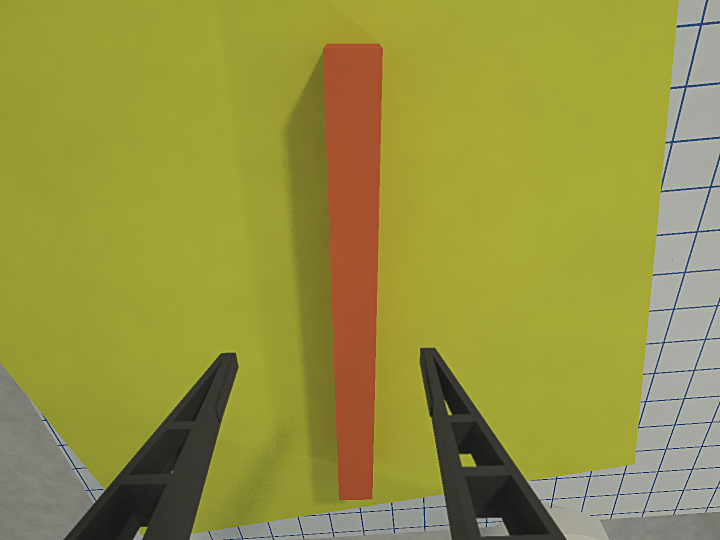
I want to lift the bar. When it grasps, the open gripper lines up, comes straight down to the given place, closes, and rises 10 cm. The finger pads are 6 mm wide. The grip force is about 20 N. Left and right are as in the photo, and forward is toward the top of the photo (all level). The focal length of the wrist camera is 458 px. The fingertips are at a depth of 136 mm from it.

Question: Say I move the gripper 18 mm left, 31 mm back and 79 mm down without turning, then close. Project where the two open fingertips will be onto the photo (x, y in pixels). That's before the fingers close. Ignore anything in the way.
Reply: (244, 300) and (357, 298)

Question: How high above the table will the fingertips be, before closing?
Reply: 2 mm

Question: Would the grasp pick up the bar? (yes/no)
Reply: no

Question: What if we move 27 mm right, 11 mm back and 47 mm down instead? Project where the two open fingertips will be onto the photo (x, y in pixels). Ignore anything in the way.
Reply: (335, 301) and (471, 298)

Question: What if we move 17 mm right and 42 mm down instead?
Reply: (308, 284) and (451, 281)

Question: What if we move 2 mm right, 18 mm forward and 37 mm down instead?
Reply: (259, 248) and (415, 244)

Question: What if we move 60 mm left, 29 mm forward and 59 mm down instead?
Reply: (101, 196) and (245, 193)

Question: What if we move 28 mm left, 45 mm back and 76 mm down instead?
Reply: (227, 328) and (337, 325)

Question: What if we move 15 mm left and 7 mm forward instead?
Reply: (183, 342) and (370, 337)

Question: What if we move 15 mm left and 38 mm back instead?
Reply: (207, 447) and (367, 443)

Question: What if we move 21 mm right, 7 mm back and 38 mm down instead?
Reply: (319, 306) and (462, 302)
